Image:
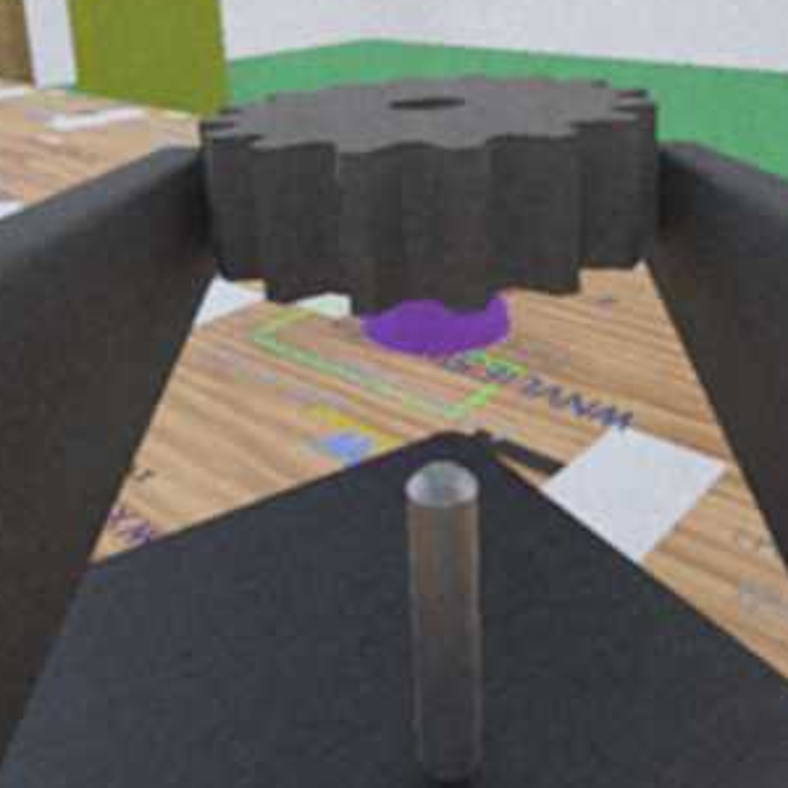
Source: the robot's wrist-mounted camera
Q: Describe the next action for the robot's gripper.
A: It's lined up and straight, so slide it straight on.
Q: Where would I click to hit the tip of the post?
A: (441, 473)
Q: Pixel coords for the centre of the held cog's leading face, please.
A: (435, 233)
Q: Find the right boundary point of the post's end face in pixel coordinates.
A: (462, 473)
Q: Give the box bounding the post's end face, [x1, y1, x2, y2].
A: [421, 462, 462, 485]
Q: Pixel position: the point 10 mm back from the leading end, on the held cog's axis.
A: (430, 158)
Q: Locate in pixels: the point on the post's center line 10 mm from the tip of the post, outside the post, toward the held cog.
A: (439, 409)
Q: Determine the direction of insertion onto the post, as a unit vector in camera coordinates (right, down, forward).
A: [0.02, 0.97, 0.26]
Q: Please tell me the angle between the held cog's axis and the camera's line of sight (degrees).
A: 72.9
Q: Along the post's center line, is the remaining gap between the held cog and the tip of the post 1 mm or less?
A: no
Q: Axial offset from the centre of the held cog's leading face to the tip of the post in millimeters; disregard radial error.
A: 35.6 mm
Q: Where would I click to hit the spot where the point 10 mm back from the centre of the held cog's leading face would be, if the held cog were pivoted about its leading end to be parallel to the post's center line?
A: (432, 158)
